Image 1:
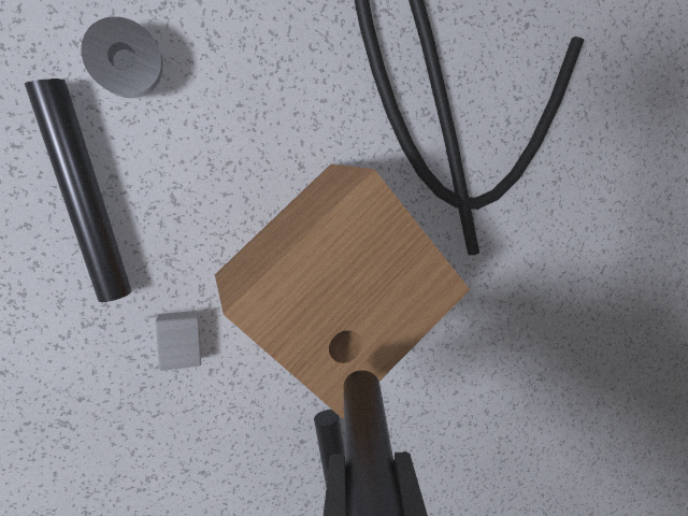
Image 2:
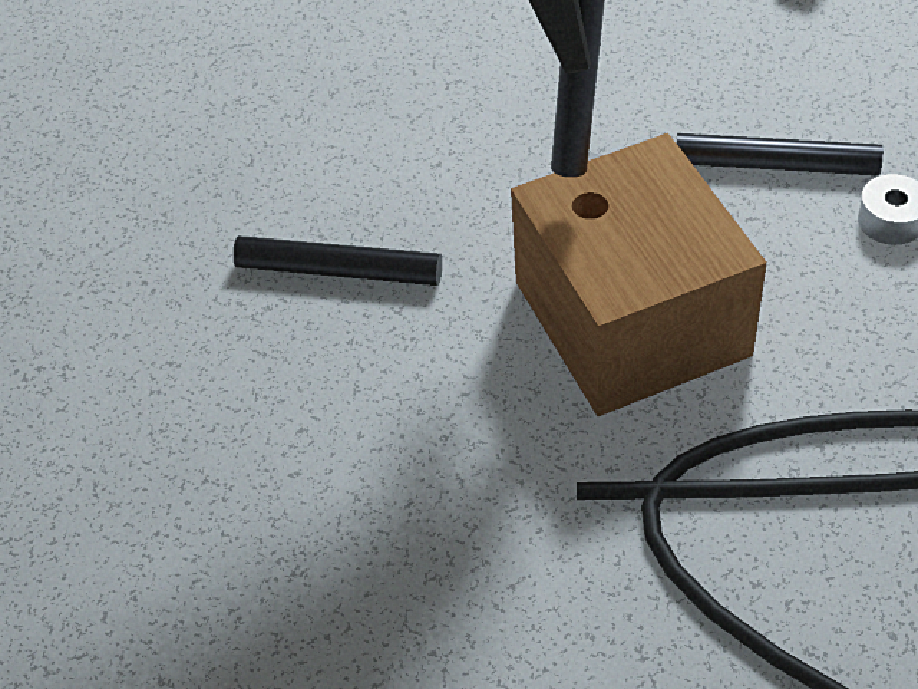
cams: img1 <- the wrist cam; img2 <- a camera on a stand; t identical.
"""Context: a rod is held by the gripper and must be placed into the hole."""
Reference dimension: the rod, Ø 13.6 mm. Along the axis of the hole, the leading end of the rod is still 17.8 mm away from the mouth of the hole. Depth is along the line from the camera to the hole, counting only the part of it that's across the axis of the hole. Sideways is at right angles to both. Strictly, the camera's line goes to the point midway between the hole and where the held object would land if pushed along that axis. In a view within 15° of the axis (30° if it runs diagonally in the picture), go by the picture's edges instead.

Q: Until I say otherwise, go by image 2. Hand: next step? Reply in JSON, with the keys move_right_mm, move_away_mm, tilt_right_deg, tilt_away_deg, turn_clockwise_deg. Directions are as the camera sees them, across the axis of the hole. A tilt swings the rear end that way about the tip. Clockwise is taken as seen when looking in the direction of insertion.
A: {"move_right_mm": 8.0, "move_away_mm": -2.0, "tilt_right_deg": -5, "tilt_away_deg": -17, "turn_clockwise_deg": 0}

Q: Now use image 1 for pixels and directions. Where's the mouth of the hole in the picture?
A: (345, 346)

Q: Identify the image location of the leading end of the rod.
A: (361, 387)

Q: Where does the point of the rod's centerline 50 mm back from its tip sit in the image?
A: (371, 482)

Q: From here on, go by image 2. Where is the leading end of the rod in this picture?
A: (568, 168)

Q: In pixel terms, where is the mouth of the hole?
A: (590, 205)

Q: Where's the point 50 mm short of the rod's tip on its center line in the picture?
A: (581, 42)

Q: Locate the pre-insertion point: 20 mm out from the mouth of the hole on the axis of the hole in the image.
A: (590, 168)

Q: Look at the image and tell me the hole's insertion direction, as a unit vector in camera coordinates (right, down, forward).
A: [0.07, 0.62, 0.78]

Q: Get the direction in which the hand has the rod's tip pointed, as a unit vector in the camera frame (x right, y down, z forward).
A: [-0.04, 0.82, 0.57]

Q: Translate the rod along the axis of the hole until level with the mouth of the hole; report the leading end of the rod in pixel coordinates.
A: (569, 202)

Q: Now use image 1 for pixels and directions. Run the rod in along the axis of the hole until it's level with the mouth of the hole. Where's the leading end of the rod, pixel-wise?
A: (346, 365)

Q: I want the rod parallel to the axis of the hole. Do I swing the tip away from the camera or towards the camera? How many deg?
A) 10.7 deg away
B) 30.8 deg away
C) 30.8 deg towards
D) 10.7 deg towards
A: D

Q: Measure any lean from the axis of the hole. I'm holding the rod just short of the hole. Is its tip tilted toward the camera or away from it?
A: Away from the camera.
